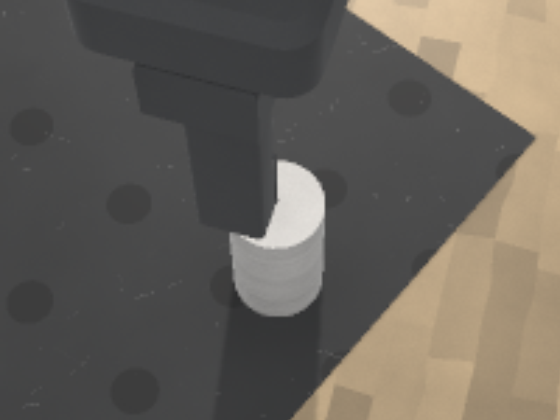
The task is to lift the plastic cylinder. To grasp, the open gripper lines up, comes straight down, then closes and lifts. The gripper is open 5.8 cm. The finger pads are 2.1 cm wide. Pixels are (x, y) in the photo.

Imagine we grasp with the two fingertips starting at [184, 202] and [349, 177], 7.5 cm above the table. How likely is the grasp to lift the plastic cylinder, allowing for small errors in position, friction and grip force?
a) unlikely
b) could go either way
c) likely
a
